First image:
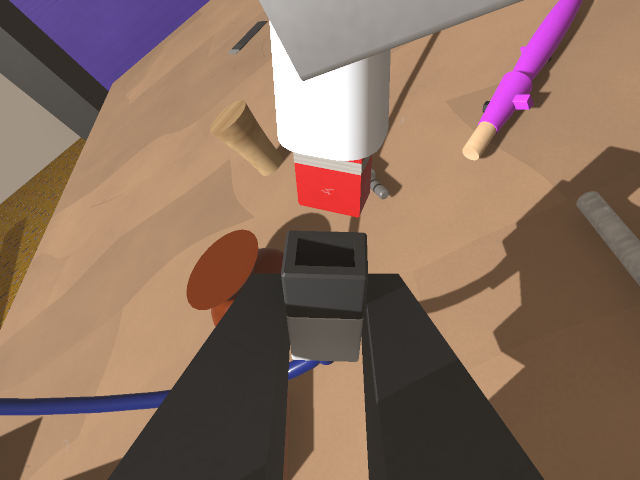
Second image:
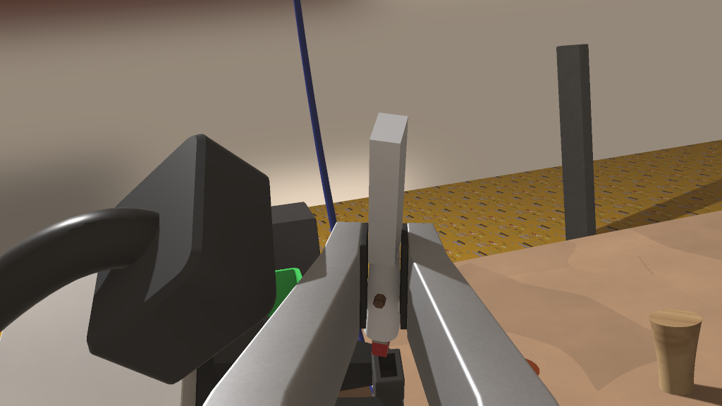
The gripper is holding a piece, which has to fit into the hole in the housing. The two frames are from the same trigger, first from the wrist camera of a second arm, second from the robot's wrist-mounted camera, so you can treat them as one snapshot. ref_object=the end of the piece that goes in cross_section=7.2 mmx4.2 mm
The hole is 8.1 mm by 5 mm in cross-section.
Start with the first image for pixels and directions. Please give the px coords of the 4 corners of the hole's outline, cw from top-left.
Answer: (297, 237), (354, 239), (355, 267), (294, 265)
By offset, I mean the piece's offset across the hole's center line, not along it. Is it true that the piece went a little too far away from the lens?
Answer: No
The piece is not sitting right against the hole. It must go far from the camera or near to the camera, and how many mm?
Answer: Far from the camera, by 2.0 mm.
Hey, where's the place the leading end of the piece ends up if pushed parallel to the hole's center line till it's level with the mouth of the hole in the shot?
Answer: (333, 263)
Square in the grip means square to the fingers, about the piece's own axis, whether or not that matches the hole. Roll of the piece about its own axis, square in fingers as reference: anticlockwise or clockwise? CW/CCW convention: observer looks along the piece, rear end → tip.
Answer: Clockwise
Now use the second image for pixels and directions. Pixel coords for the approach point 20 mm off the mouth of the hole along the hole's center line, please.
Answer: (387, 323)
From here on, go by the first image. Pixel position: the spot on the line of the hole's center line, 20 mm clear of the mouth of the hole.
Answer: (324, 125)
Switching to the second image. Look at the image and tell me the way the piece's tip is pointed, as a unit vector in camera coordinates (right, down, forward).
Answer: [0.00, 0.75, 0.66]
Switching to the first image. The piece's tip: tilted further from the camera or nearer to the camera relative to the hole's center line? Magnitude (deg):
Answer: Nearer, 2°
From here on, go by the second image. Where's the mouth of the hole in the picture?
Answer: (387, 365)
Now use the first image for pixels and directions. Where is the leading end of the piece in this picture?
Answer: (334, 200)
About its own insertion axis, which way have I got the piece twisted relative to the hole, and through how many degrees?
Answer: Clockwise, through 17 degrees.
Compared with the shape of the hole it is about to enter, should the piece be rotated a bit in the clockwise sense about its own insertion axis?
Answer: No
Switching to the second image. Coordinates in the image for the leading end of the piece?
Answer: (381, 346)
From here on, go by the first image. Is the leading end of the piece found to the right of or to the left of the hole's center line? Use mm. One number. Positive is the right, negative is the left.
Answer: +1.1
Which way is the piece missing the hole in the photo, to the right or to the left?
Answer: It's missing it to the right.
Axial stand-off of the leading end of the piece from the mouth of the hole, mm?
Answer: 11.4 mm
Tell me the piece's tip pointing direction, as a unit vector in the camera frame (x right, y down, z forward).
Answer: [0.03, 0.69, 0.73]
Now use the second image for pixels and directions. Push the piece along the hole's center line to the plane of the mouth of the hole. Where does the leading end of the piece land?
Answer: (381, 369)
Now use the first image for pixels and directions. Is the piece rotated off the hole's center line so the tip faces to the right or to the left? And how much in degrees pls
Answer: Right, 2°
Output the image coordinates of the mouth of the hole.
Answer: (325, 251)
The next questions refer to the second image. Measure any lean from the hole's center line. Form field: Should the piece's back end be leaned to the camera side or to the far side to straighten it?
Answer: The back end should be leaned 2° to the camera side.
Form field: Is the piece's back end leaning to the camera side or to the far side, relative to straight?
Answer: The back end leans 2° to the far side.
